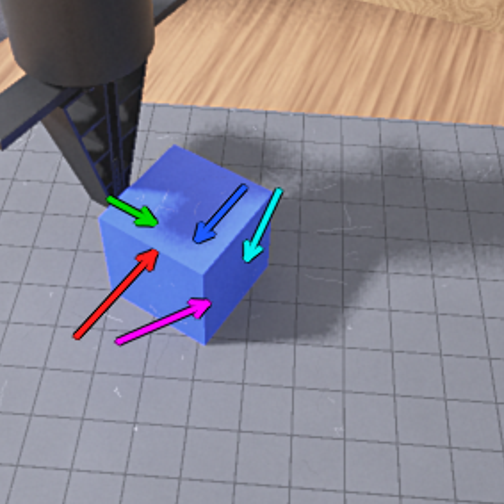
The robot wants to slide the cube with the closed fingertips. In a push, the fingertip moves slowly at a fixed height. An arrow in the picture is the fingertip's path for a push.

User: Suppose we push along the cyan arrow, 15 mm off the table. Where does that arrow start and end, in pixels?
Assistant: From [279, 190] to [247, 258]

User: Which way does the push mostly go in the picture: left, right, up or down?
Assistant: down

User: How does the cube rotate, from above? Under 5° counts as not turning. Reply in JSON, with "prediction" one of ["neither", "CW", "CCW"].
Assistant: {"prediction": "CW"}
